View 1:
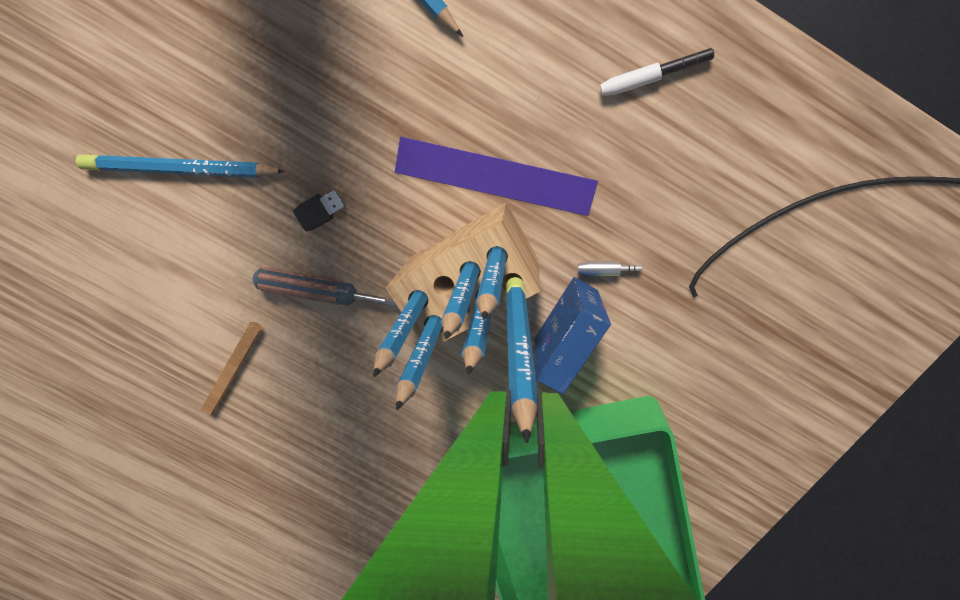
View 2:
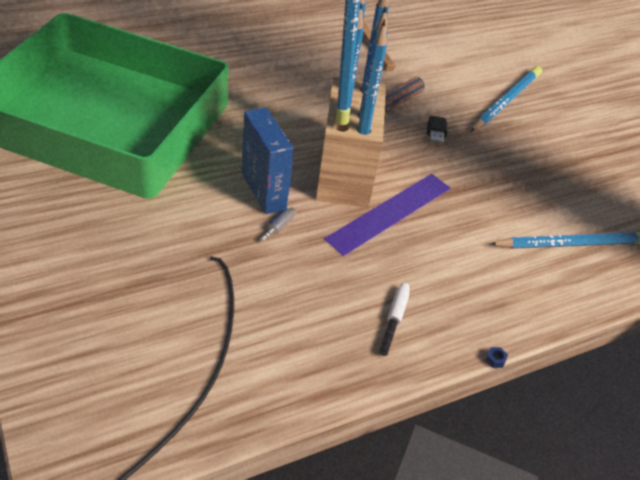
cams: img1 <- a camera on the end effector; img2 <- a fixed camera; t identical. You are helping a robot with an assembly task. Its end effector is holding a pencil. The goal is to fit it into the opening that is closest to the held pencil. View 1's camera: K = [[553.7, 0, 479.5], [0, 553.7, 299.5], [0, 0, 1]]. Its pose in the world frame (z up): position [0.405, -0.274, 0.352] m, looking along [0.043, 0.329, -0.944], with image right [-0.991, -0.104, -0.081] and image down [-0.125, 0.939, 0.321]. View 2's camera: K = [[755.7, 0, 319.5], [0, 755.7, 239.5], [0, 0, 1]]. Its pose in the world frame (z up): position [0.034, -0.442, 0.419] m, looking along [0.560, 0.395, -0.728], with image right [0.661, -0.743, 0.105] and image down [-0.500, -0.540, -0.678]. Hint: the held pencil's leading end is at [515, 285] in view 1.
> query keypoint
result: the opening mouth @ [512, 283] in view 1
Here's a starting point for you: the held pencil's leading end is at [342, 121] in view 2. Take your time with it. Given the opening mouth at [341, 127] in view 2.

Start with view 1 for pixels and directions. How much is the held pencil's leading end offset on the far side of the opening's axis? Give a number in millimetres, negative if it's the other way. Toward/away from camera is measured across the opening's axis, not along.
-0.7

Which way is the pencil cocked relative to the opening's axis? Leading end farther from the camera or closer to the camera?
Closer

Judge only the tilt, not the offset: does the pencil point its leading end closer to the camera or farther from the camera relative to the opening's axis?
Closer

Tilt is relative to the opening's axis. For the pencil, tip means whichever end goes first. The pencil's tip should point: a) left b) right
b

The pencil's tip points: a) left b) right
a

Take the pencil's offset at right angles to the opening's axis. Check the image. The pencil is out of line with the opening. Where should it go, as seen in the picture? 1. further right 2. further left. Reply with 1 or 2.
2
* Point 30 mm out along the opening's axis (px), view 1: [510, 301]
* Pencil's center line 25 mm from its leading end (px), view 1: [516, 302]
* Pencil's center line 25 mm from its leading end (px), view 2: [344, 94]
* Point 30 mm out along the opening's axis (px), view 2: [347, 93]
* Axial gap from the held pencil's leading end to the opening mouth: 6.3 mm
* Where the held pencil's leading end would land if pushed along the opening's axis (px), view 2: [341, 128]
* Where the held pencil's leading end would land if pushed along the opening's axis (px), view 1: [515, 282]

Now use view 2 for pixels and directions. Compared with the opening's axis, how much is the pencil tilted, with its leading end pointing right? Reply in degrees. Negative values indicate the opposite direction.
3.3

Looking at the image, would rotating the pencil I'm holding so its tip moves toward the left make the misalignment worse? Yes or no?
No

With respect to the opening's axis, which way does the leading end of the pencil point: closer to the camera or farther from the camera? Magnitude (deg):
1.3 deg farther
